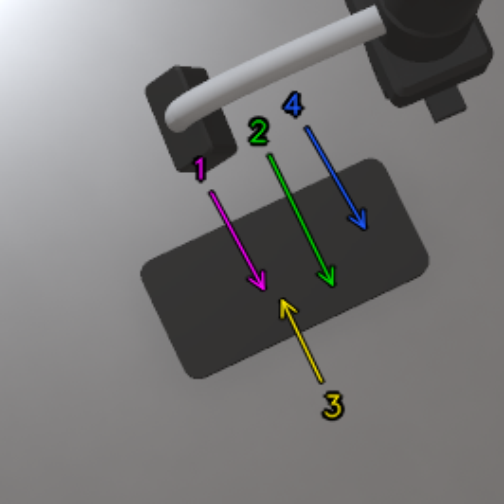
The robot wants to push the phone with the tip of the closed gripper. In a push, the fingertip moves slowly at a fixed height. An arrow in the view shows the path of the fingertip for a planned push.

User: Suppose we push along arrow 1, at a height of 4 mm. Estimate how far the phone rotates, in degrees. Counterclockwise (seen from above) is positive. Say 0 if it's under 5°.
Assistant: 16
